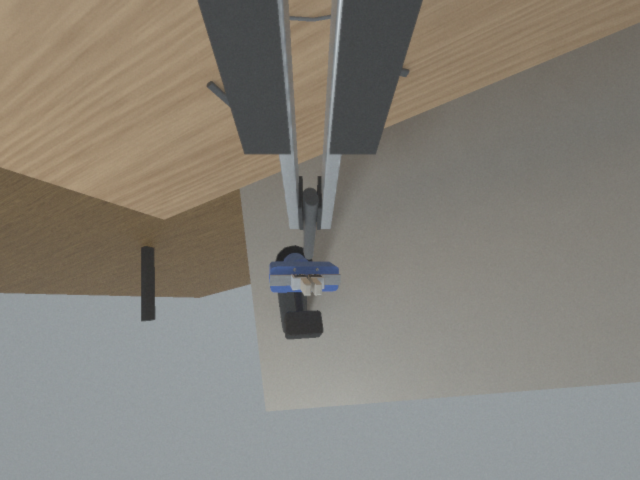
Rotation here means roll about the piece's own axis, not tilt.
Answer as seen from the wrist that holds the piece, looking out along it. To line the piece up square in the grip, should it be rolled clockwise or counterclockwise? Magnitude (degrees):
clockwise, 13°
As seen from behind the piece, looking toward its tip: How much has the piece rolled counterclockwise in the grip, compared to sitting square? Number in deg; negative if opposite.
13
